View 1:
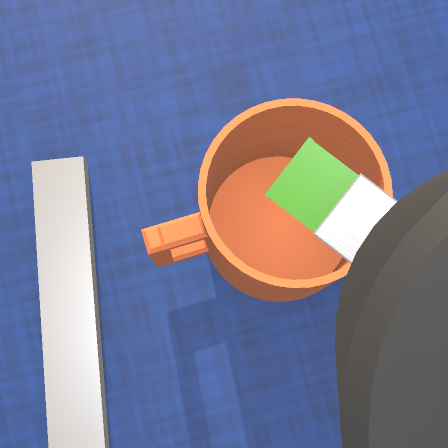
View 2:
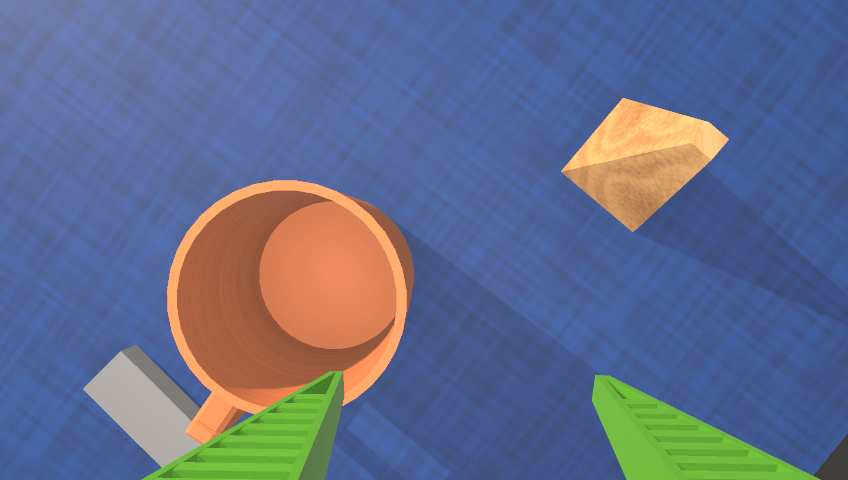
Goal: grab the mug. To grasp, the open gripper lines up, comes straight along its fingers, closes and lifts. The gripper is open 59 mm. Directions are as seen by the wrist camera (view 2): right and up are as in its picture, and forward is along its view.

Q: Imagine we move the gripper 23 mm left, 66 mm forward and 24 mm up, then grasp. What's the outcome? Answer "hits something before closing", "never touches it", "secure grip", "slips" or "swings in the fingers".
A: secure grip

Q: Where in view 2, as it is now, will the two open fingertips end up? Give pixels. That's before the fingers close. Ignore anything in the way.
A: (315, 266) and (469, 268)

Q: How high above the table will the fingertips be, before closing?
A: 71 mm

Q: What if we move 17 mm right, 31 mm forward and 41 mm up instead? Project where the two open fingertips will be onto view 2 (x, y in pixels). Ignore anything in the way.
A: (416, 217) and (609, 220)

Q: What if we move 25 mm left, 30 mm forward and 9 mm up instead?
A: (277, 323) and (472, 325)

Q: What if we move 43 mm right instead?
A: (526, 383) and (777, 387)

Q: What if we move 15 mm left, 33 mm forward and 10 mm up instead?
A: (315, 318) and (505, 321)

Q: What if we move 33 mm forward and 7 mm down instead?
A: (362, 373) and (553, 376)

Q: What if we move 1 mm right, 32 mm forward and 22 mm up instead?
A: (366, 278) and (558, 280)

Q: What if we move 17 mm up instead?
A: (343, 314) and (593, 317)
